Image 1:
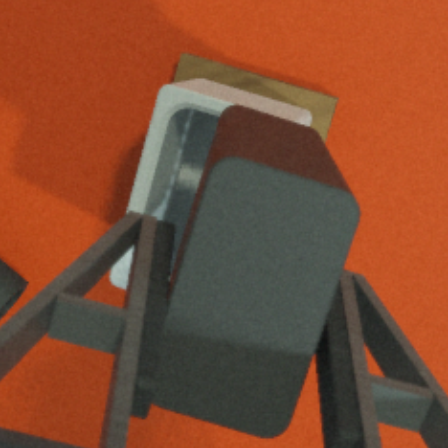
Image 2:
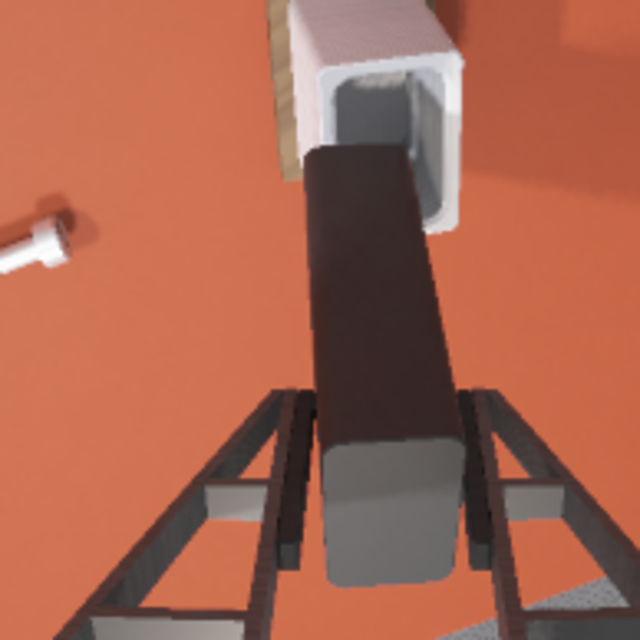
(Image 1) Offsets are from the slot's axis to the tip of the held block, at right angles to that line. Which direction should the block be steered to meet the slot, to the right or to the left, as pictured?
It should be steered to the left.
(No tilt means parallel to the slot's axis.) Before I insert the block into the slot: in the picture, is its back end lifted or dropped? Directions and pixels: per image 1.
Dropped
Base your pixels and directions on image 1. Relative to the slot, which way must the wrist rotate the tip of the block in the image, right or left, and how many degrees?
Right, 8.4 degrees
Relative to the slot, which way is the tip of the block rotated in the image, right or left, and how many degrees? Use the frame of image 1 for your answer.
Left, 8.4 degrees
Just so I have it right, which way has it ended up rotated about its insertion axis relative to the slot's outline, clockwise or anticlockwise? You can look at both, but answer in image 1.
Clockwise
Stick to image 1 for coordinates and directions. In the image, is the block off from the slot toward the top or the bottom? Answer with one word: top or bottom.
top
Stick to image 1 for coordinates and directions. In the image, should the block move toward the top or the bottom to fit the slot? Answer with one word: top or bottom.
bottom
